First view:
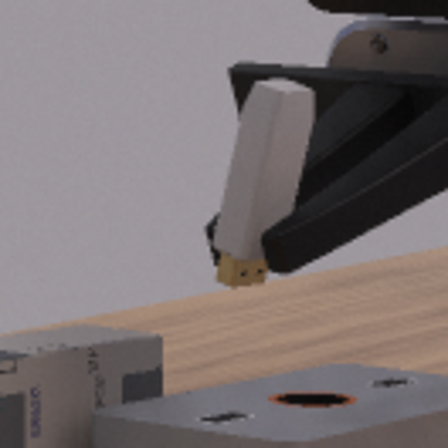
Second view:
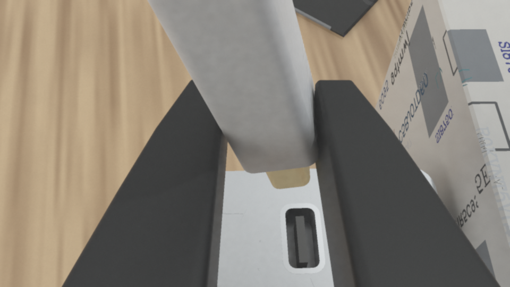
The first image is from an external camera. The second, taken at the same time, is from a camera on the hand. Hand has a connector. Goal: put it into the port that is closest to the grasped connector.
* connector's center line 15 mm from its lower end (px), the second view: x=266, y=91
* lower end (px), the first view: x=240, y=281
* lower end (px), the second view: x=289, y=151
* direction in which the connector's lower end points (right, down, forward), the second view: [0.25, 0.51, 0.83]
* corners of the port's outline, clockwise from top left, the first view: x=196, y=419, x=231, y=412, x=252, y=415, x=217, y=423
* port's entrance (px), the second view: x=302, y=237

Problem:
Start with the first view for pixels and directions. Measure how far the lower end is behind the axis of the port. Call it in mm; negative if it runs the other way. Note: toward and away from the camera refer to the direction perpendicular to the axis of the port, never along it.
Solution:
-3
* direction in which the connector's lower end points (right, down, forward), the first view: [-0.25, 0.92, 0.30]
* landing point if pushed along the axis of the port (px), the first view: x=238, y=420

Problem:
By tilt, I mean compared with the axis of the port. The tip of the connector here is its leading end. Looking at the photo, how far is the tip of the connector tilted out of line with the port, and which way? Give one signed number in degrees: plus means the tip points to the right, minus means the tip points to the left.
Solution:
-12°
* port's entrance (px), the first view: x=225, y=417

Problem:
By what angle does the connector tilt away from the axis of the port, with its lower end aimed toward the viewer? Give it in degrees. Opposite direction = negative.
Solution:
-9

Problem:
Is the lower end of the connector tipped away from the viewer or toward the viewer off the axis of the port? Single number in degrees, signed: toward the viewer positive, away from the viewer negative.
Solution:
-9
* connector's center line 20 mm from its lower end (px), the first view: x=258, y=199
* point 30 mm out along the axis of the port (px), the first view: x=226, y=289
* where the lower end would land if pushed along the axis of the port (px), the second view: x=280, y=235
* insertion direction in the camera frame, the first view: [-0.03, 0.98, 0.17]
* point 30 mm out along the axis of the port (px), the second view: x=317, y=161
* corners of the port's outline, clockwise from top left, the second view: x=284, y=208, x=314, y=207, x=320, y=267, x=289, y=268

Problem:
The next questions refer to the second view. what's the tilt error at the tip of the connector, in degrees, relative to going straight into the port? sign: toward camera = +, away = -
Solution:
-3°

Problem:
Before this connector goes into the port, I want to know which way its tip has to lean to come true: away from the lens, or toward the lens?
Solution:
Toward the lens
